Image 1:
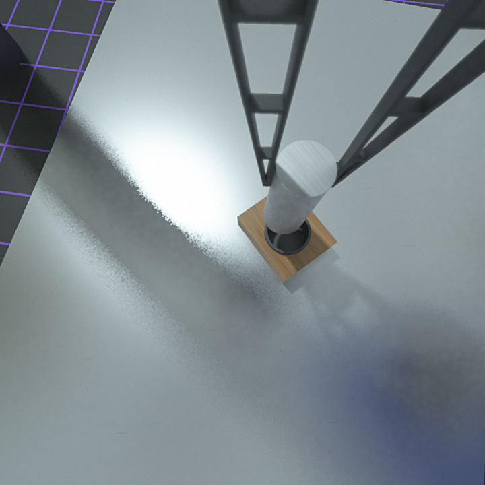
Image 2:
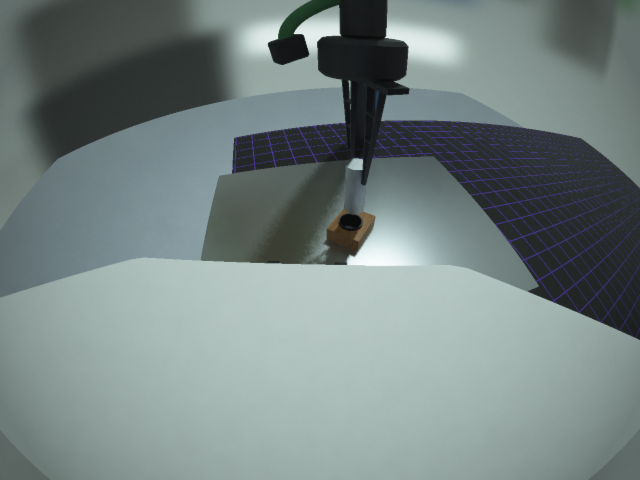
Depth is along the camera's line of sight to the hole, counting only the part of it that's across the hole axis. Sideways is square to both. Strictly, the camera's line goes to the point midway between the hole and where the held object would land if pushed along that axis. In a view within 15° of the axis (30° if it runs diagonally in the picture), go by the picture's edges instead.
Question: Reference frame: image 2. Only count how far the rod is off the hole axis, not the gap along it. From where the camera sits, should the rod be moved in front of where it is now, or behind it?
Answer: in front
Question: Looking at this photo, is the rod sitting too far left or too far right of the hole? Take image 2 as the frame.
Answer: It's sitting too far right.
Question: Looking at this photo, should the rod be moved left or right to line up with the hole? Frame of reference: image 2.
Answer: It should be moved left.
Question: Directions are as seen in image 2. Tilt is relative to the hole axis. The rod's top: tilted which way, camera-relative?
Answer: Toward the camera.
